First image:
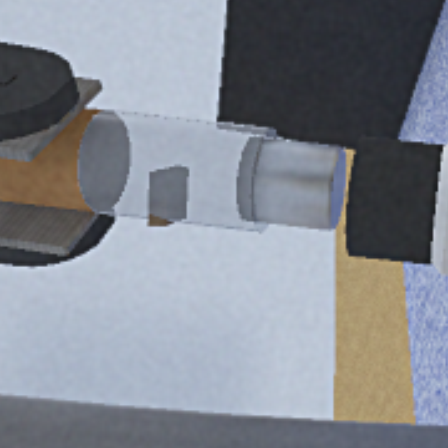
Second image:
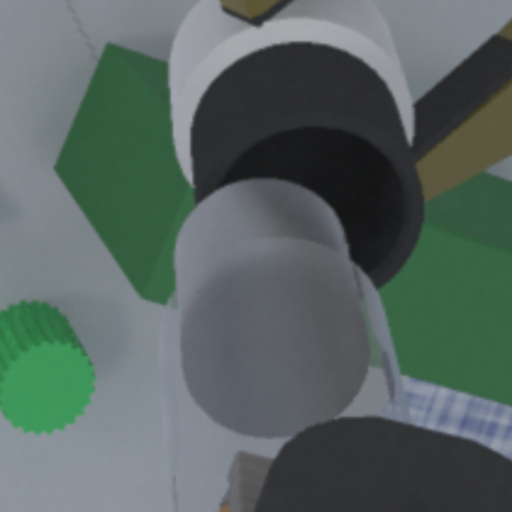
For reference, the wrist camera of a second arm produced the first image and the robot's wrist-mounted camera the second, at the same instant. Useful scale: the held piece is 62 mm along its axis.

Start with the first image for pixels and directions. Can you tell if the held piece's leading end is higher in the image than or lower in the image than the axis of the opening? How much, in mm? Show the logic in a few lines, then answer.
Tip at (338, 189), opening at (356, 196)
Gap along the axis ≈ 4.1 mm
Pushed straight in, it lands at (361, 191)
Its miss has a component of 5.3 px up in the image
Scale that way ≈ 5.67 px/mm
Offset = 5.3 / 5.67 = 0.9 mm
Answer: higher, 0.9 mm

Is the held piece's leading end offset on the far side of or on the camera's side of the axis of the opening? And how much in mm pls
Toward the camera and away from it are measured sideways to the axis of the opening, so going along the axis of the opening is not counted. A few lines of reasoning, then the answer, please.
The first image: tip at (338, 189), opening at (356, 196)
The second image: tip at (259, 250), opening at (311, 214)
Let g be the gap along the axis, d the offset away from the first image's camera, and s the offset downward in the first image
s ≈ -0.9 mm
In the first image it looks 3.3 mm out along the axis: 0.99 g - 0.14 d = 3.3
In the second image it looks -5.1 mm across the axis (right is positive): -0.98 d + 0.21 s = -5.1
Solving: g = 4.0 mm, d = 5.0 mm
Answer: far side, 5.0 mm
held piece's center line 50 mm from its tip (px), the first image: (62, 156)
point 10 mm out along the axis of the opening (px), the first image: (299, 190)
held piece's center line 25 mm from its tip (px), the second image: (287, 428)
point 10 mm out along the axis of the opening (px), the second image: (323, 276)
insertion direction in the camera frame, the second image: [-0.06, -0.32, 0.95]
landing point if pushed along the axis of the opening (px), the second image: (256, 226)
